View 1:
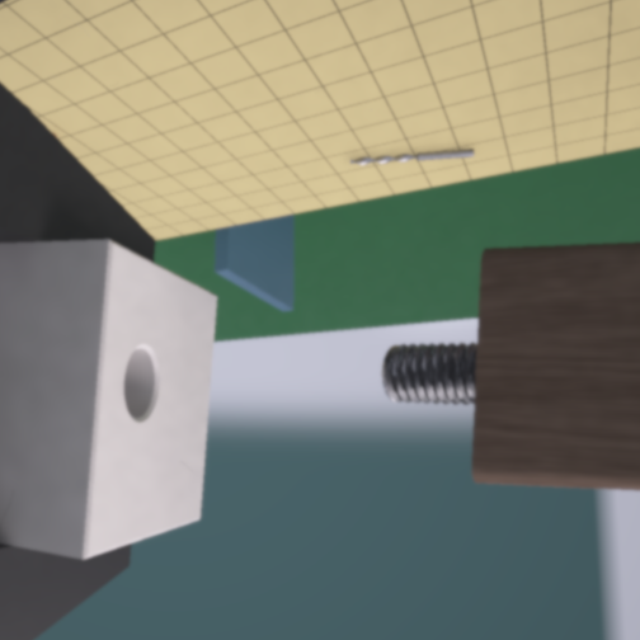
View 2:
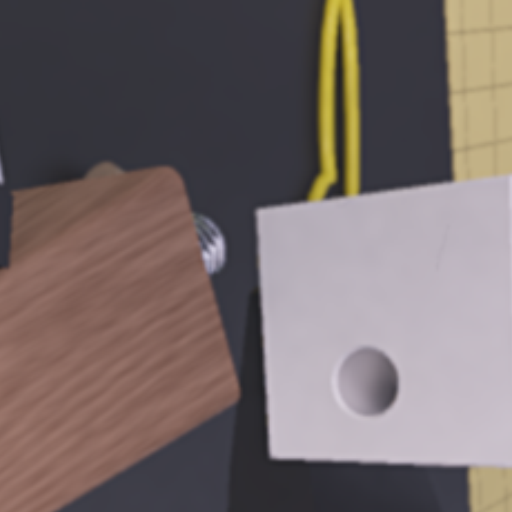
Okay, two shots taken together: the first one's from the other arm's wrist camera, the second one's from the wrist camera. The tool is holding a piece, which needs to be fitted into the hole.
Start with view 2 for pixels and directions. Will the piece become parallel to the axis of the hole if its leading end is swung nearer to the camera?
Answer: no
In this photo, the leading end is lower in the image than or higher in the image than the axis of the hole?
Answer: higher
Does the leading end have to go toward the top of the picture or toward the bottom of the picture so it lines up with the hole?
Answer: down
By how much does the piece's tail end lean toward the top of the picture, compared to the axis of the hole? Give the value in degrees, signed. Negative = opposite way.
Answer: -20
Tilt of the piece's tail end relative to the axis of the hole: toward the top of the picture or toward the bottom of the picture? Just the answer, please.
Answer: down
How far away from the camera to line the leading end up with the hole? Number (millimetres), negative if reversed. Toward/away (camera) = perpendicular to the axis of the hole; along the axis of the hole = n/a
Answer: -3
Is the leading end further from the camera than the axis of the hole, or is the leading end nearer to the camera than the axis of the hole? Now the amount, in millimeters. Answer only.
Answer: further, 3 mm
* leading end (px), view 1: (394, 373)
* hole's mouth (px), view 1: (142, 383)
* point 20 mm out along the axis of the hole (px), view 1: (298, 393)
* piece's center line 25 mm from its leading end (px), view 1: (613, 374)
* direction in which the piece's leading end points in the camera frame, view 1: [-0.72, -0.01, 0.69]
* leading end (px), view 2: (198, 245)
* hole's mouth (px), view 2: (365, 382)
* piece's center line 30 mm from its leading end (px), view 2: (23, 353)
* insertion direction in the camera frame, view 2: [0.69, -0.14, 0.71]
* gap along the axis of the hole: 28 mm
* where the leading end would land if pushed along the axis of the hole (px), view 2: (330, 242)
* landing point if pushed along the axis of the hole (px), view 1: (199, 363)
